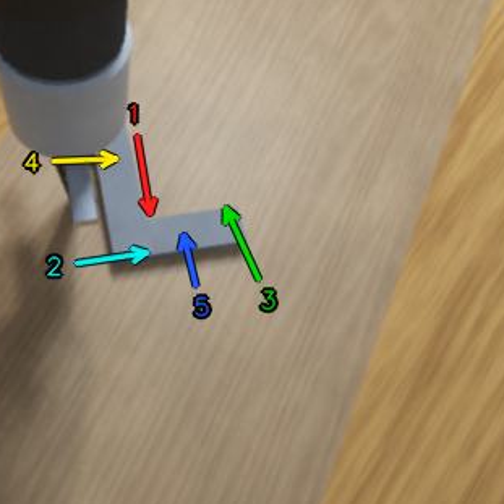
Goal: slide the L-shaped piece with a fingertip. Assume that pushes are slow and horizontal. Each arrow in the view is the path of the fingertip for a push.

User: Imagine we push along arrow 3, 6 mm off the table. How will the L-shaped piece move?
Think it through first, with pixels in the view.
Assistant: The push goes from [258, 279] to [225, 208].
In the view, it goes mostly up.
The center of mass is at [147, 206].
The push's line passes right of the center of mass.
Pushing up, right of the center of mass, turns it counterclockwise.
Answer: It slides, and turns counterclockwise by about 25° (seen from above).
